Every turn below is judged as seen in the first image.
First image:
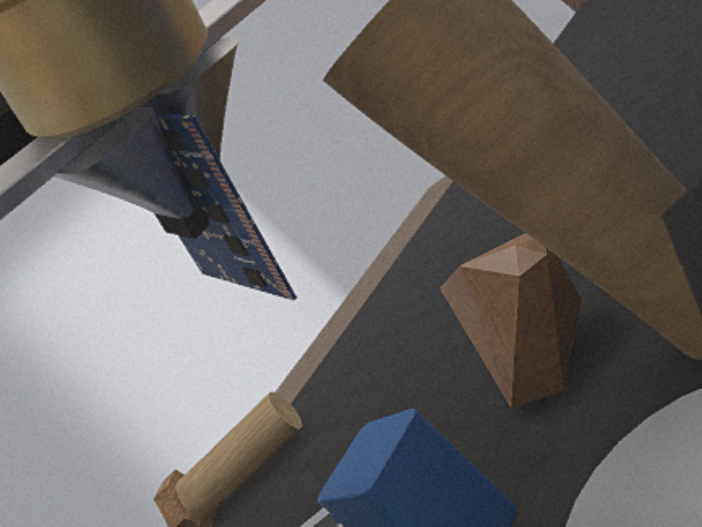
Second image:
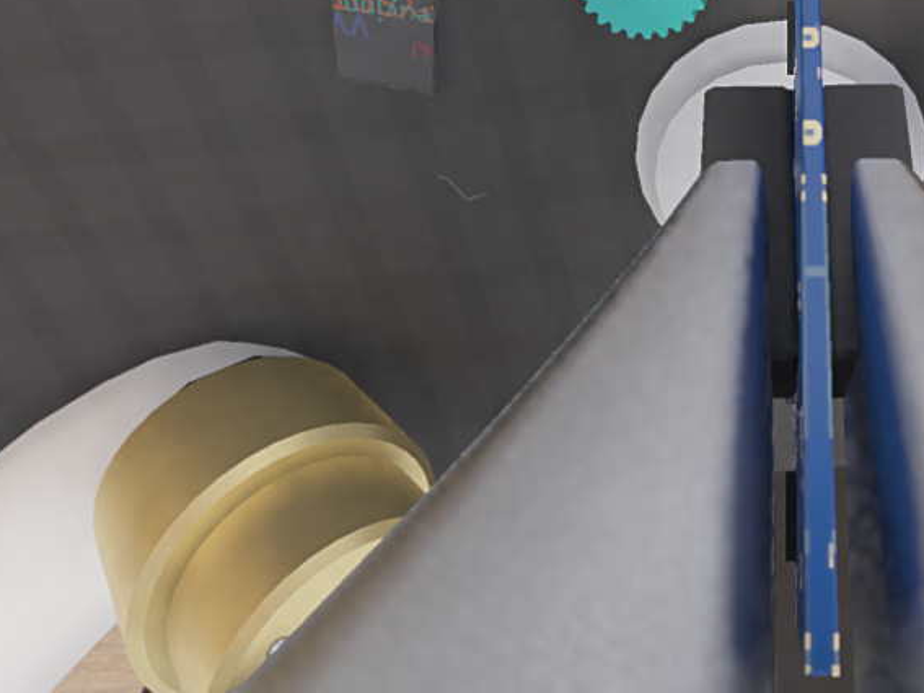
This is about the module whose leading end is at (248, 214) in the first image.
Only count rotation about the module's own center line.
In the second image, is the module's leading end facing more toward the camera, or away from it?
away

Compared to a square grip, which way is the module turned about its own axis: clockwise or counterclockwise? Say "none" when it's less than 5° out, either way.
none
